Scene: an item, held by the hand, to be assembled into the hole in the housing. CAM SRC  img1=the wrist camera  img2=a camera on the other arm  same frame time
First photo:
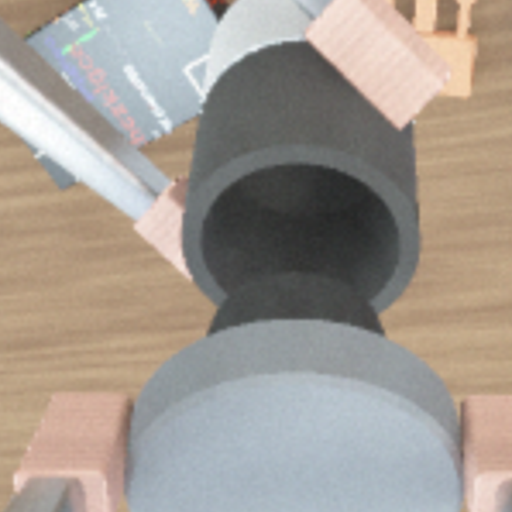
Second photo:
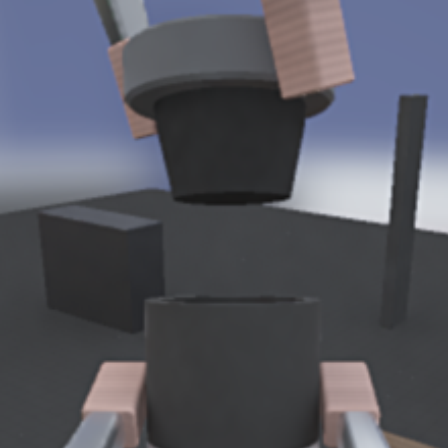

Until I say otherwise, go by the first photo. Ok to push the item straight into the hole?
Yes. It's lined up and straight, so guide it straight in.
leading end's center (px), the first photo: (296, 339)
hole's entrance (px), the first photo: (300, 247)
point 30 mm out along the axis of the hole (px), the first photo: (294, 380)
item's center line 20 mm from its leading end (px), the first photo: (296, 440)
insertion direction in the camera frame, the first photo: [0.00, -0.72, 0.69]
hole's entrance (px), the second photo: (233, 299)
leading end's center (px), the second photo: (232, 199)
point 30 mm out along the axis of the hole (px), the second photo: (232, 158)
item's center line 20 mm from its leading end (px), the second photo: (230, 103)
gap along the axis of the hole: 21 mm
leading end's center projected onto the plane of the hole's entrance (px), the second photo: (232, 299)
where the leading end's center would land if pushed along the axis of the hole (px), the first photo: (301, 247)
